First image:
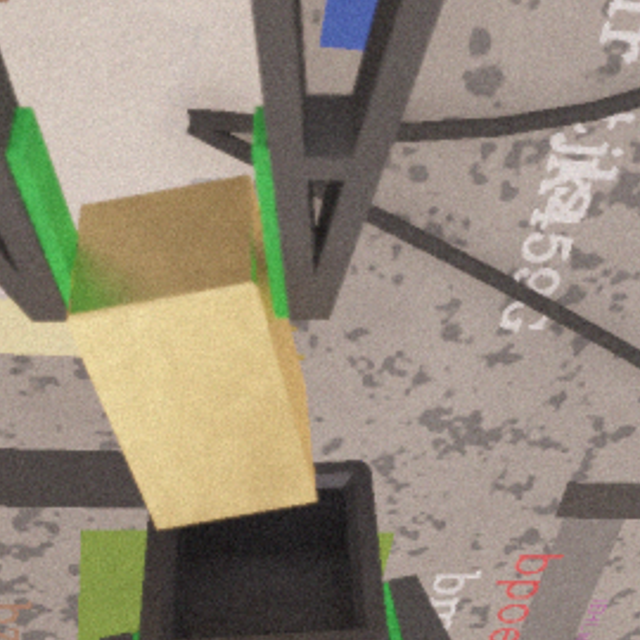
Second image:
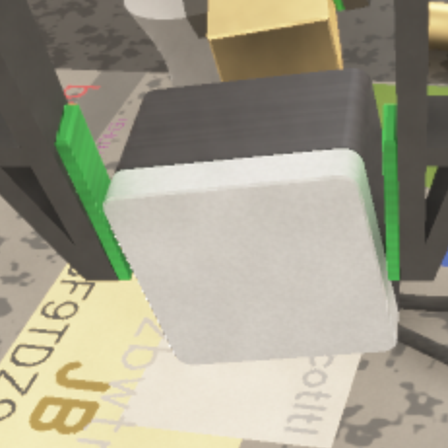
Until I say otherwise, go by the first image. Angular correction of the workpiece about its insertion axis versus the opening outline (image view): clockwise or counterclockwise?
clockwise
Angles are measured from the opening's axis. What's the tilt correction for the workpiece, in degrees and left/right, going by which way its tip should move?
9° left
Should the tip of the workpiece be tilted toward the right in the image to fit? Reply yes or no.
no
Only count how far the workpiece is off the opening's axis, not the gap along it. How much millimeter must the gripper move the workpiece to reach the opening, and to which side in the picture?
2.6 mm to the right
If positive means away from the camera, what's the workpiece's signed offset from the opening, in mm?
-1.5 mm
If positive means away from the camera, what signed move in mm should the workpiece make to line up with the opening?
+1.5 mm
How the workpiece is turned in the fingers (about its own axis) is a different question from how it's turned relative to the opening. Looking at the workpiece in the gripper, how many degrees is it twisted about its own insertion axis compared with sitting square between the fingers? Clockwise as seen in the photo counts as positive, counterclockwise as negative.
-6°
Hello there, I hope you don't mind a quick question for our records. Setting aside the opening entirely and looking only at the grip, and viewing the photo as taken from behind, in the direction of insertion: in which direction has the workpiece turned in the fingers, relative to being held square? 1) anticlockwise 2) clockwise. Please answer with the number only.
1
